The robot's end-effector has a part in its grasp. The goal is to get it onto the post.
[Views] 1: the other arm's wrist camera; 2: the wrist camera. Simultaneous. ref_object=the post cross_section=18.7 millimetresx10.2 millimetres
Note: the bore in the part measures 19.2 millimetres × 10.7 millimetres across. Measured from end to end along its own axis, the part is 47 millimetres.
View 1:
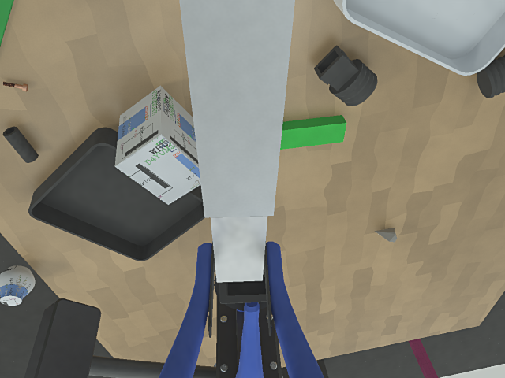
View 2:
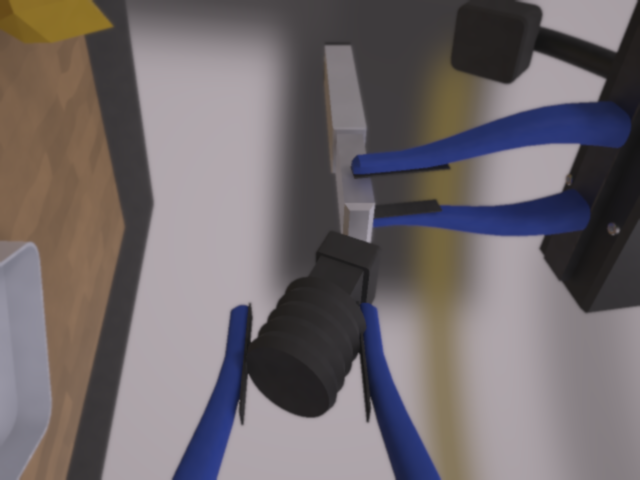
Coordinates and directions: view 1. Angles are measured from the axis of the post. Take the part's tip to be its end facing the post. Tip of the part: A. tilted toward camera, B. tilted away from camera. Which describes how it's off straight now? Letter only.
A
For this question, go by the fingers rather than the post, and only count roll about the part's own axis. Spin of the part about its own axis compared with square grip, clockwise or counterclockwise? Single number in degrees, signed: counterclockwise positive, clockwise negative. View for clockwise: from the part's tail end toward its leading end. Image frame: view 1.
0.8
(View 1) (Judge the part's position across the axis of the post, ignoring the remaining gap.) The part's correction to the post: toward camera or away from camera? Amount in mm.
Toward camera, 2.8 mm.
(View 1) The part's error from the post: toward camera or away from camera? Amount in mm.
Away from camera, 2.8 mm.
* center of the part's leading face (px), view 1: (247, 282)
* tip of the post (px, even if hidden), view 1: (239, 272)
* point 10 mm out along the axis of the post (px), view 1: (239, 283)
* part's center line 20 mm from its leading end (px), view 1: (248, 283)
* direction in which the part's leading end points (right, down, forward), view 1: [-0.01, -0.24, -0.97]
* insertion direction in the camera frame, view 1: [0.02, -0.65, -0.76]
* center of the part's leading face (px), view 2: (353, 265)
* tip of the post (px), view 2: (358, 227)
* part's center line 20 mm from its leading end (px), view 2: (328, 310)
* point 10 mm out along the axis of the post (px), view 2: (360, 247)
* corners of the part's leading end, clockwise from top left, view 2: (329, 228), (382, 245), (375, 299), (328, 282)
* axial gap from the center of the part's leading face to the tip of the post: 14.4 mm
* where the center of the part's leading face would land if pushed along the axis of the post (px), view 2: (349, 236)
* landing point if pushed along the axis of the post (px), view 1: (248, 266)
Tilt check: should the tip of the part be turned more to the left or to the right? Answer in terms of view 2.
left
